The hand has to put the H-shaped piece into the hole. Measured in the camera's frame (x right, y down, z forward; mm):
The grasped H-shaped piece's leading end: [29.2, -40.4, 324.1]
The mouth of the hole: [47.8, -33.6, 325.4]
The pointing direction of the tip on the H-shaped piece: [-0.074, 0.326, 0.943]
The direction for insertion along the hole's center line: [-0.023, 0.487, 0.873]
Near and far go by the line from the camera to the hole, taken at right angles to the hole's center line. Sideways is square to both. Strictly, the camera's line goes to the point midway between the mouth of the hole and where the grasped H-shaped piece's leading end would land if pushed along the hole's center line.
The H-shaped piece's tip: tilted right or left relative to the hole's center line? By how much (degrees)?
5.2° left
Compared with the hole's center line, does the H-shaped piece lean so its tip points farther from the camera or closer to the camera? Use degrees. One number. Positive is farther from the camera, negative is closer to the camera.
9.1
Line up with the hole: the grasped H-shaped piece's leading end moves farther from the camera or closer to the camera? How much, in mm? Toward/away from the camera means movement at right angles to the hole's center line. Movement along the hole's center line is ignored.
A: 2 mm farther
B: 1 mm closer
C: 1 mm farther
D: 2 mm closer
B
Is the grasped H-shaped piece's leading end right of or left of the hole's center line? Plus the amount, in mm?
20 mm left
